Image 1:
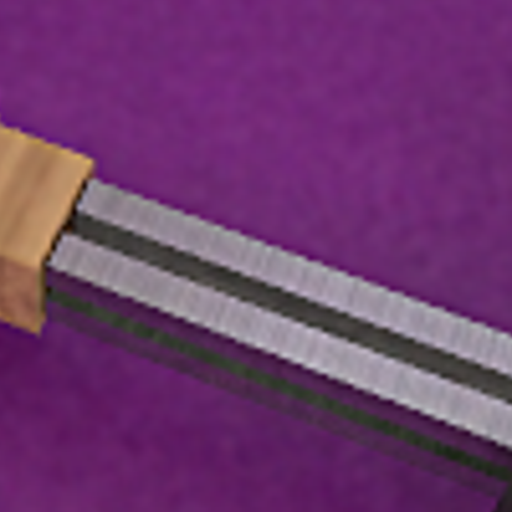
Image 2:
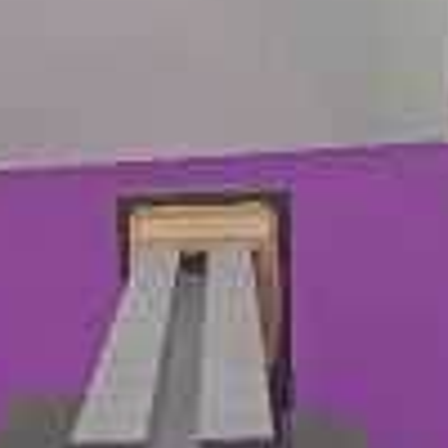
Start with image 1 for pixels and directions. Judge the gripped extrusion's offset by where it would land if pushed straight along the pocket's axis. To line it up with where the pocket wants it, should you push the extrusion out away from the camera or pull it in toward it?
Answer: Push out
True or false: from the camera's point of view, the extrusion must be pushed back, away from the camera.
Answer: True
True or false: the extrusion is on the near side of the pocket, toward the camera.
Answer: True
